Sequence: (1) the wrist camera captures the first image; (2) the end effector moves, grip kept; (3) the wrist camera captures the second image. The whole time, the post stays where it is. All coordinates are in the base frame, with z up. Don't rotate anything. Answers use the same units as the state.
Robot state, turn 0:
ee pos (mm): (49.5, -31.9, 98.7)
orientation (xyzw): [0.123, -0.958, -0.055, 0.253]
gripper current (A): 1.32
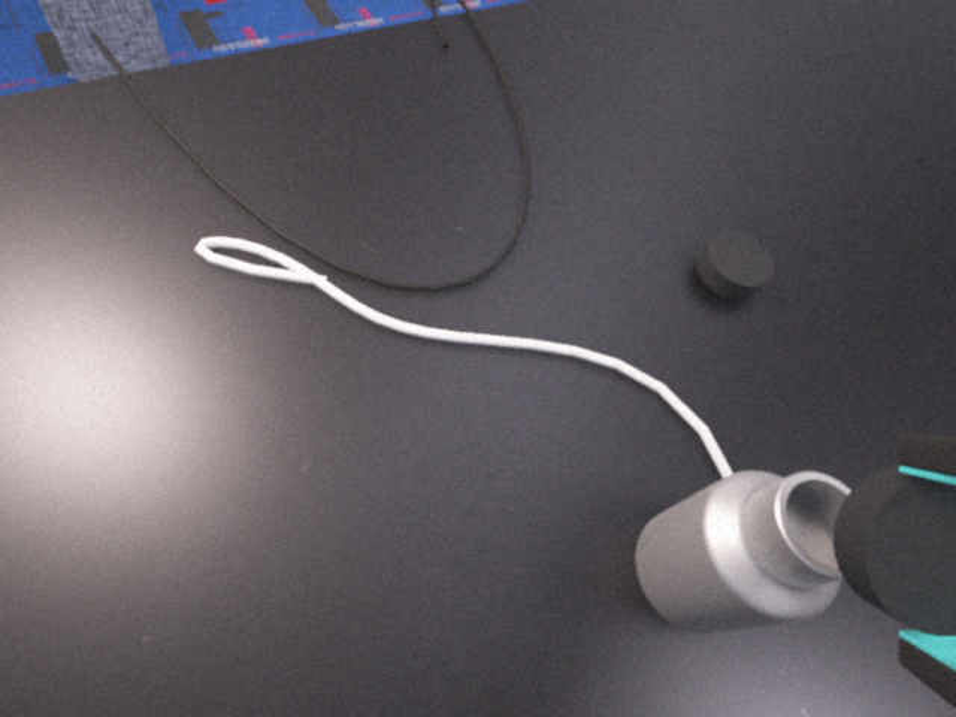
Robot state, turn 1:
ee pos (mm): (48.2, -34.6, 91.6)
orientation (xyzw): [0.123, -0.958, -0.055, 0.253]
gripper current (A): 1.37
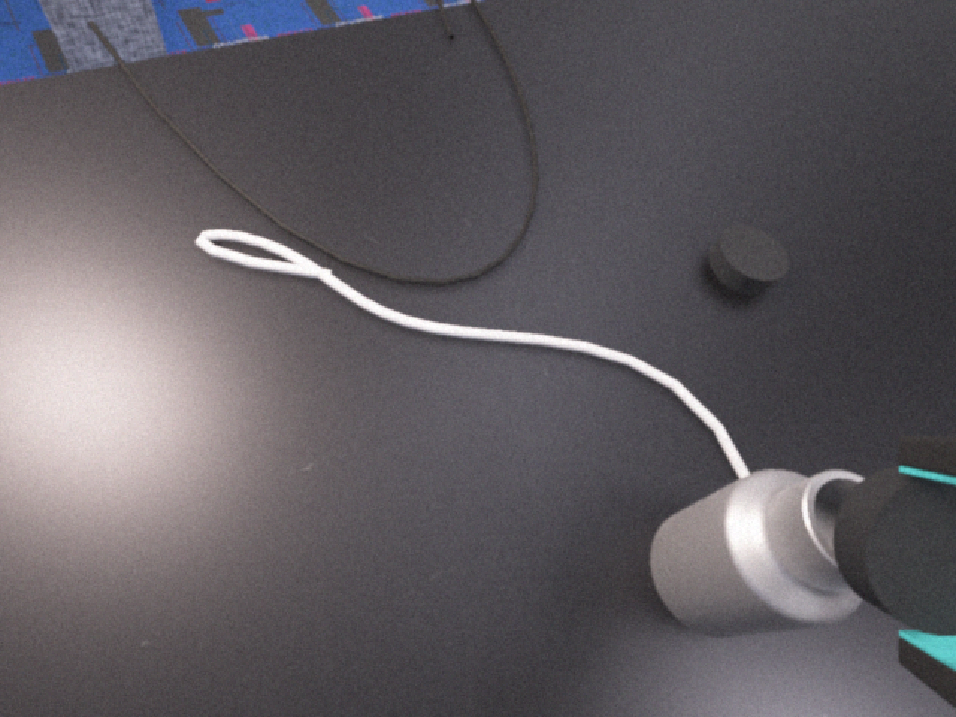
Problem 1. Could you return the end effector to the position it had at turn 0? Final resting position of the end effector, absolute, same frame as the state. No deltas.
(49.5, -31.9, 98.7)

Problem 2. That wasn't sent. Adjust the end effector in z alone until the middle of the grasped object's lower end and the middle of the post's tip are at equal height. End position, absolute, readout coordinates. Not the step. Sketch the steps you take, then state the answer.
Now at (48.2, -34.6, 91.6)
Move by (0.0, 0.0, -11.3)
x: 48.2 + 0.0 = 48.2
y: -34.6 + 0.0 = -34.6
z: 91.6 - 11.3 = 80.3
Answer: (48.2, -34.6, 80.3)
